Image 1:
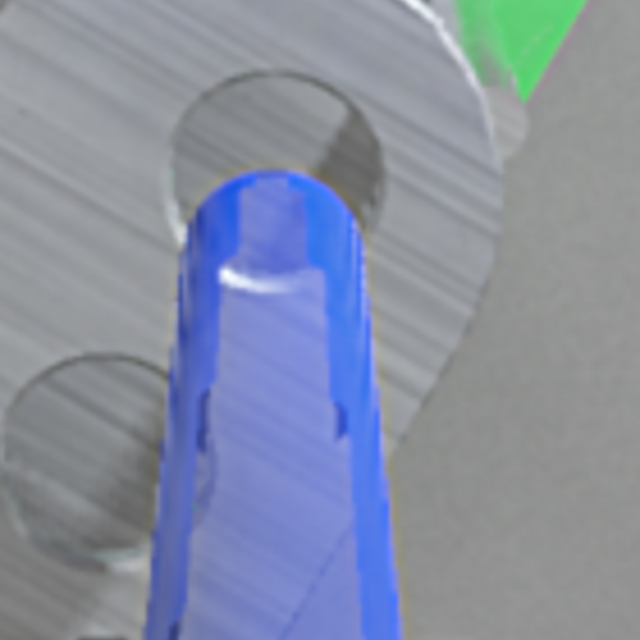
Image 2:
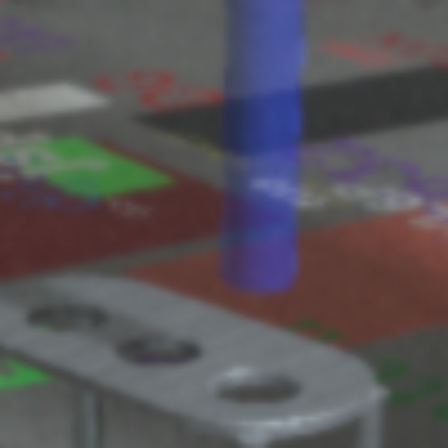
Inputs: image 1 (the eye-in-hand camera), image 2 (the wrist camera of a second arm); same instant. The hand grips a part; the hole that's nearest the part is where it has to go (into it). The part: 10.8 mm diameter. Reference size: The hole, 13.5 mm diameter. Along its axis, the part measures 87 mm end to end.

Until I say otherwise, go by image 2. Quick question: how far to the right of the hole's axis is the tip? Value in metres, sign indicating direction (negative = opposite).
0.000
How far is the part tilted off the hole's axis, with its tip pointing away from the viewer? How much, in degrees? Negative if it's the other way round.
0
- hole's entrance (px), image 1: (273, 181)
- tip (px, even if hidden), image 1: (272, 255)
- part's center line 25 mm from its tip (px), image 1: (272, 395)
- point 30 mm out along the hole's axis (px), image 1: (272, 326)
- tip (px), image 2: (258, 281)
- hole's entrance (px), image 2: (255, 386)
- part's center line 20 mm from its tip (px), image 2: (261, 147)
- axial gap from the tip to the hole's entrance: 0.016 m
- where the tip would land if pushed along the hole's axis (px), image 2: (255, 385)
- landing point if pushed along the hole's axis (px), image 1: (272, 181)
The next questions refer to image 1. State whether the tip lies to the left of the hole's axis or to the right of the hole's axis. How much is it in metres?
0.000 m
